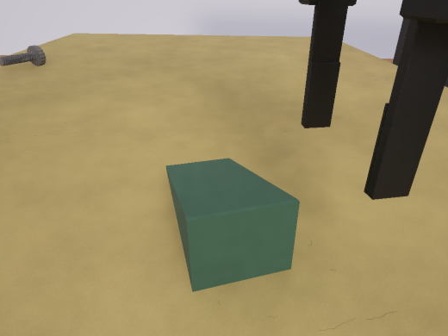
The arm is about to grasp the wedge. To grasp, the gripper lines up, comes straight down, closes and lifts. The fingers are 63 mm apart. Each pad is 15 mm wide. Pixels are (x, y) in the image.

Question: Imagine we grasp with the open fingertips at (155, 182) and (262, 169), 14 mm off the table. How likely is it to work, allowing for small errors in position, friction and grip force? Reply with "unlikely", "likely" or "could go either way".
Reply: likely
